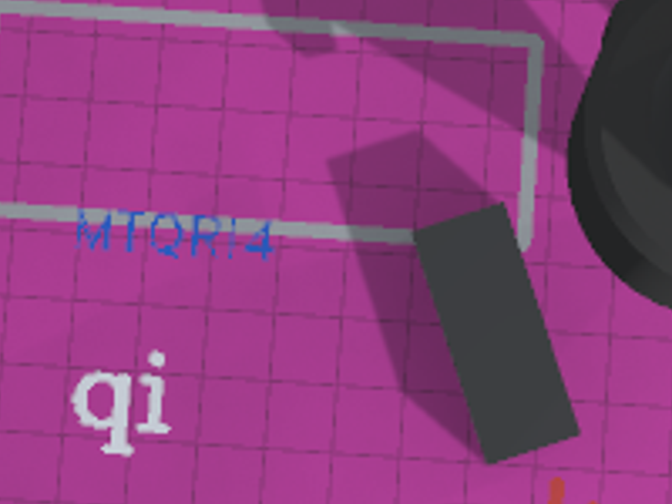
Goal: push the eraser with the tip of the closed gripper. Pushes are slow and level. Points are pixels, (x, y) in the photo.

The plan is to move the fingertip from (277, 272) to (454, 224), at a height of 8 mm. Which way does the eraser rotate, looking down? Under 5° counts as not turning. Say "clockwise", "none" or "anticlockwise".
clockwise
